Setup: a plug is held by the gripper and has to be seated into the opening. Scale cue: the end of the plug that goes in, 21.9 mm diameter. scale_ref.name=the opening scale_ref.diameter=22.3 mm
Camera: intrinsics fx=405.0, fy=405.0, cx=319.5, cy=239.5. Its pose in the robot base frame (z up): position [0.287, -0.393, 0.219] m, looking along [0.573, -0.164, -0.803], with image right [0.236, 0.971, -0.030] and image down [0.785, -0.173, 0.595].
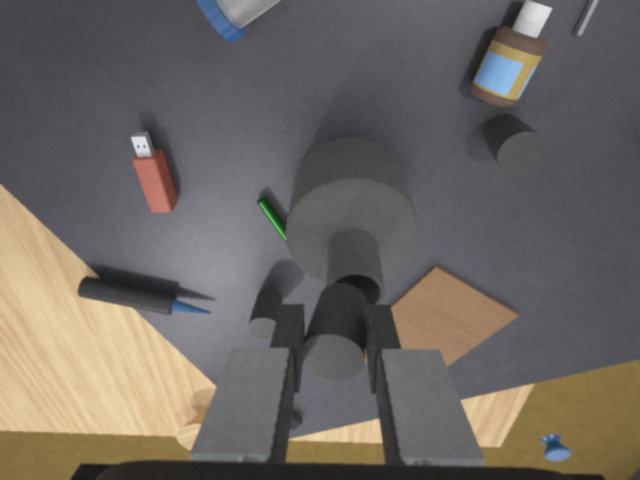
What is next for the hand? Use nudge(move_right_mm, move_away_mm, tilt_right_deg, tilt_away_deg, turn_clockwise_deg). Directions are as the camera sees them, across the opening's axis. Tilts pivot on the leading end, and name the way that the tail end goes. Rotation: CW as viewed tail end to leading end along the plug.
nudge(5.5, 4.1, 8, 4, 0)
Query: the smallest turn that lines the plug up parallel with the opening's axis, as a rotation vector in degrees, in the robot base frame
[-7, 5, 0]
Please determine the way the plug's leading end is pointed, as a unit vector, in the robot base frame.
[0.09, 0.12, -0.99]
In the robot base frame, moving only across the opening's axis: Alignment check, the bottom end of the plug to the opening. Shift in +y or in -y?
+y
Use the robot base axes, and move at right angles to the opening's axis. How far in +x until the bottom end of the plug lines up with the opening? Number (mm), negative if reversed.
5
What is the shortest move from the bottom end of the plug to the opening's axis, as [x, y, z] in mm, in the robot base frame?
[5.0, 4.7, 0.0]
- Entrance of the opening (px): (355, 293)
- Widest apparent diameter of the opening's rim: 51 px
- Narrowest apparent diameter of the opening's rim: 37 px
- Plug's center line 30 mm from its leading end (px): (332, 357)
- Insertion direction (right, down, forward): [0.03, -0.60, 0.80]
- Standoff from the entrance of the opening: 9 mm
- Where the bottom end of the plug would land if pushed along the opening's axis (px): (342, 287)
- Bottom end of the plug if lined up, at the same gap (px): (356, 307)
